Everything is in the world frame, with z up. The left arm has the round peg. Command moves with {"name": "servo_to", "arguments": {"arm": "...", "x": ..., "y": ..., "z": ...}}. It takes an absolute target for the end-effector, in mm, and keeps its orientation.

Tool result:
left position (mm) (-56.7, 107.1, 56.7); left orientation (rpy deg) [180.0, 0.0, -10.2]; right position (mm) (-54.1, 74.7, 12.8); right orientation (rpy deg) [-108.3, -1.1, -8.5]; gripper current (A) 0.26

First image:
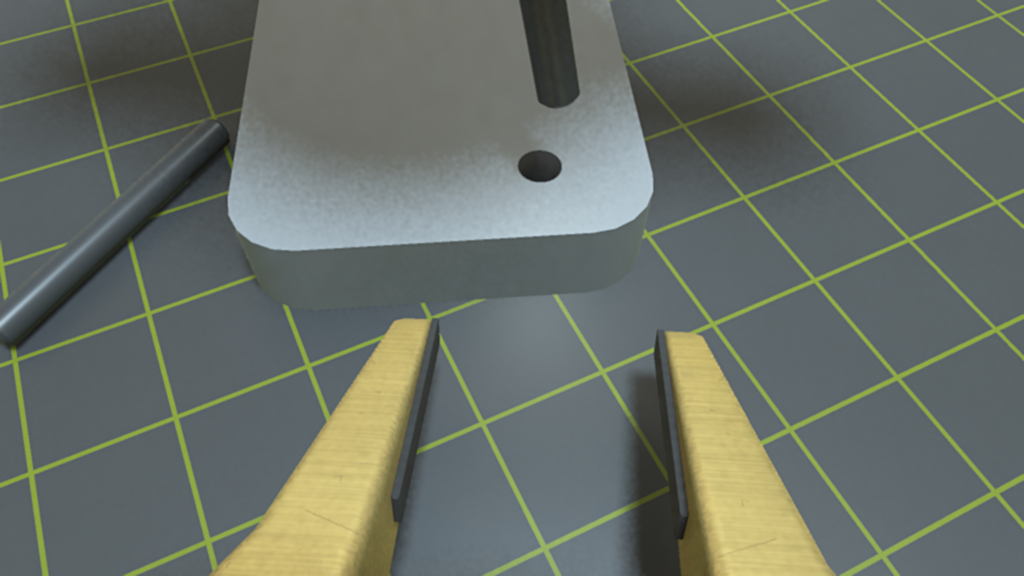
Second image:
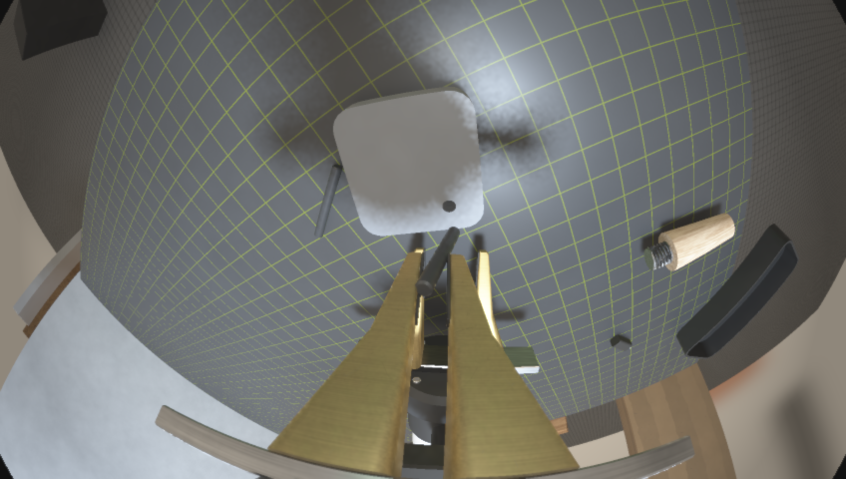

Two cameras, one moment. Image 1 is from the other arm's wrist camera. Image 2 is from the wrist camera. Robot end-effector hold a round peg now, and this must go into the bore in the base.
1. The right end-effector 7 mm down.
{"name": "servo_to", "arguments": {"arm": "right", "x": -54.1, "y": 74.7, "z": 5.8}}
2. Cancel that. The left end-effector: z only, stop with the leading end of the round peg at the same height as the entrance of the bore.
{"name": "servo_to", "arguments": {"arm": "left", "x": -56.7, "y": 107.1, "z": 40.6}}
